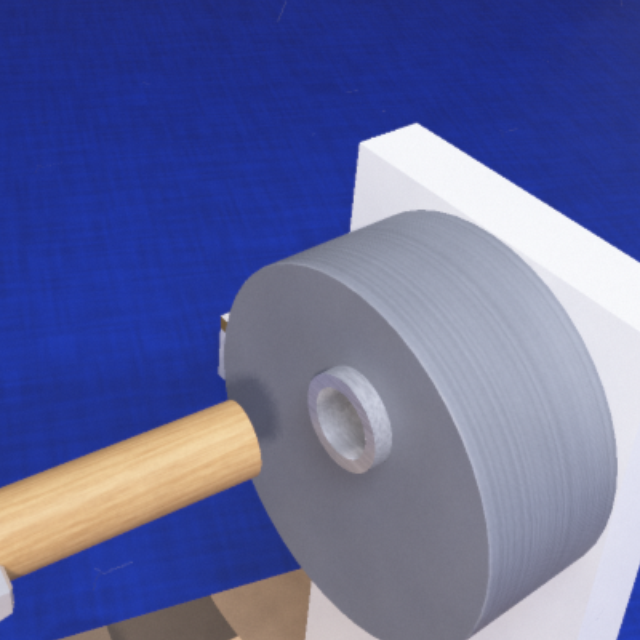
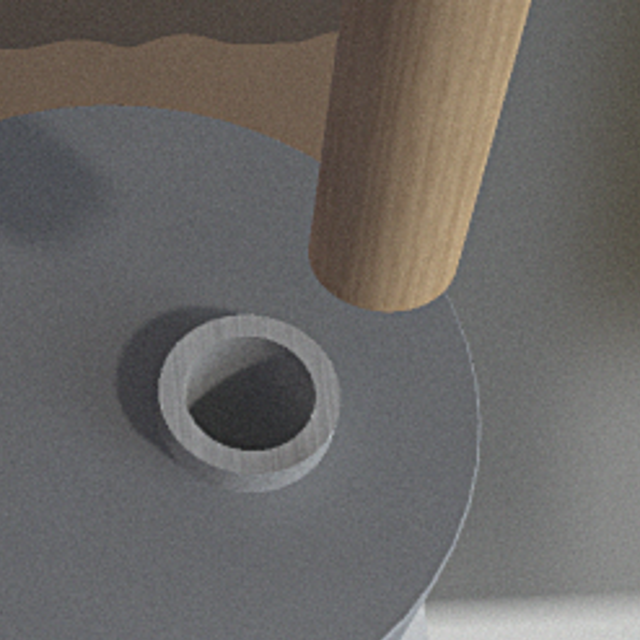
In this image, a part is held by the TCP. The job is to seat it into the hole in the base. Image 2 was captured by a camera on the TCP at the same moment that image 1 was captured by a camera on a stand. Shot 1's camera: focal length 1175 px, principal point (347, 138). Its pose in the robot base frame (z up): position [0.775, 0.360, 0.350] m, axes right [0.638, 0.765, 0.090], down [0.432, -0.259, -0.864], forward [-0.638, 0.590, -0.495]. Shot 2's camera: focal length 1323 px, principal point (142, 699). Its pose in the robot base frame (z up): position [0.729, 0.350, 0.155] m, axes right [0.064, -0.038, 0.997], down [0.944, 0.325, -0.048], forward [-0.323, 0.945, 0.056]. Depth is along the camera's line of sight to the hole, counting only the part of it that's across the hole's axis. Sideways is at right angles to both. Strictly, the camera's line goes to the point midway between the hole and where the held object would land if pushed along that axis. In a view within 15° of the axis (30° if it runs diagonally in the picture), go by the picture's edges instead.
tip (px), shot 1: (242, 438)
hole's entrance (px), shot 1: (340, 423)
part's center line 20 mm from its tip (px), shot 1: (144, 477)
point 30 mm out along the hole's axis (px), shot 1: (220, 486)
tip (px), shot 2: (382, 254)
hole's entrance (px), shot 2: (250, 392)
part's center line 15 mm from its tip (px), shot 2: (407, 133)
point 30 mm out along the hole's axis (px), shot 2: (284, 226)
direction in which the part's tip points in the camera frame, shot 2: [0.01, 0.44, 0.90]
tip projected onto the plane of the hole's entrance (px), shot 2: (337, 393)
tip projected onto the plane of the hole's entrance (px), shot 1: (346, 386)
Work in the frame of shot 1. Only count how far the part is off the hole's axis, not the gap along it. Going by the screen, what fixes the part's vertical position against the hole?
Bring it lower
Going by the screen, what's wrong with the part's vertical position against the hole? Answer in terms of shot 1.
It's high
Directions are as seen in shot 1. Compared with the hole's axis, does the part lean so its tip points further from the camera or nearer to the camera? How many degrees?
6° nearer
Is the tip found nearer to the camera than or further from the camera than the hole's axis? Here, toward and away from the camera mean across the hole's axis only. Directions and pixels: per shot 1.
nearer
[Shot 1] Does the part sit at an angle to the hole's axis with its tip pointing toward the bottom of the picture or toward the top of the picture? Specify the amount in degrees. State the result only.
4° down
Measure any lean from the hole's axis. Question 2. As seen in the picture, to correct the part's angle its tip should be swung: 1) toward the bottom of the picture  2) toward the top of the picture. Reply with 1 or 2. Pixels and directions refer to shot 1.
2
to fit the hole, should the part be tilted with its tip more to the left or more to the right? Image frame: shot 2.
left
